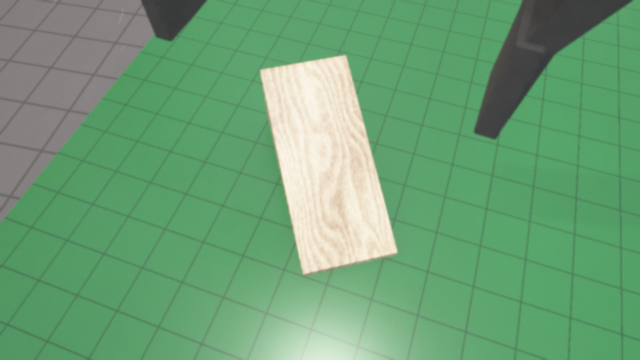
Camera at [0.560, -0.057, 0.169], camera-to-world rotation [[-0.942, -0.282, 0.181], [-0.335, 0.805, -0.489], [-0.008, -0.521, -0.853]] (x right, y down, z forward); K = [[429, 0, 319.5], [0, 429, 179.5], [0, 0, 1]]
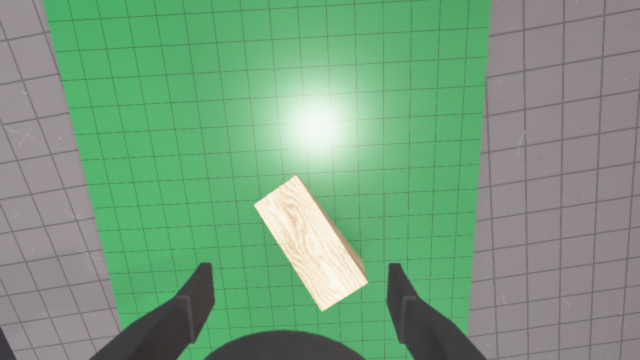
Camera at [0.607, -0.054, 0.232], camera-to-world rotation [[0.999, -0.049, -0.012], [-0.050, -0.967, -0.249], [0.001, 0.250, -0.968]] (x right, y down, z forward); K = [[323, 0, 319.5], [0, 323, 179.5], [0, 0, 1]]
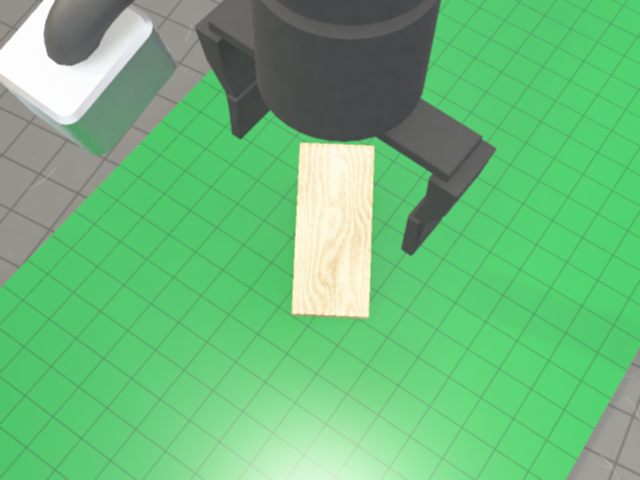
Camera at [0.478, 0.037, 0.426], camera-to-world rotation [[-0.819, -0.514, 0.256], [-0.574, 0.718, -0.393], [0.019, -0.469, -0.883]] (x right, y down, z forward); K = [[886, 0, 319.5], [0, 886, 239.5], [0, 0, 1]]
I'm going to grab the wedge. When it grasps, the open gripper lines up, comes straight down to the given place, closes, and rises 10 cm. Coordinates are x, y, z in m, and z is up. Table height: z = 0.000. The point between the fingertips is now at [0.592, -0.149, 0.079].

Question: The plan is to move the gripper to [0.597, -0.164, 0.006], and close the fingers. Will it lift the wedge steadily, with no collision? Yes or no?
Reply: Yes

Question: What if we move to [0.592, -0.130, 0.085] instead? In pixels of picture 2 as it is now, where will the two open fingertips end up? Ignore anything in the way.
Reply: [205, 256] and [389, 256]

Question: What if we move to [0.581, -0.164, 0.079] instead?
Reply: [198, 308] and [368, 309]

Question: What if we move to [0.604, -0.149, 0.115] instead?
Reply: [216, 328] and [433, 328]

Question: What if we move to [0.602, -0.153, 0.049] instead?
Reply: [246, 260] and [393, 260]
